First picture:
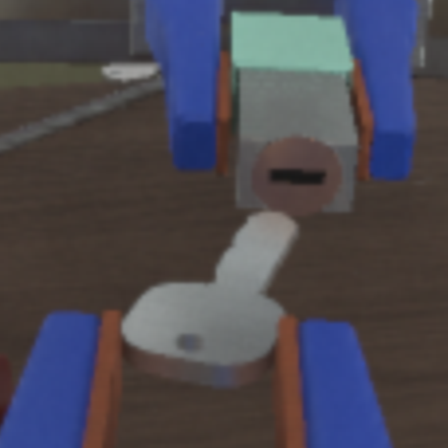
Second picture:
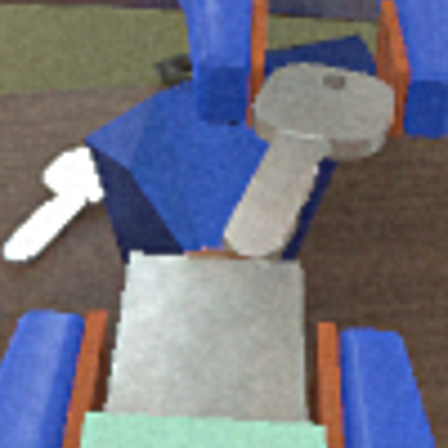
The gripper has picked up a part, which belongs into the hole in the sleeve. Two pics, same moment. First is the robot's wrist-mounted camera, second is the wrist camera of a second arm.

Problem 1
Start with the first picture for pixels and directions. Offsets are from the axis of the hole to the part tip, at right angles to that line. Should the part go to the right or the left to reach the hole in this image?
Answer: The right
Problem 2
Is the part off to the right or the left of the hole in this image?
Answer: The left
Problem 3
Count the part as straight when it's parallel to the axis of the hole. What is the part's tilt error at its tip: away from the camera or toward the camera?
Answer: The tip is off by 9° away from the camera.
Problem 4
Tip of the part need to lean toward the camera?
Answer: Yes
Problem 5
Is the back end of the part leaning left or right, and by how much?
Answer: Left, 15°
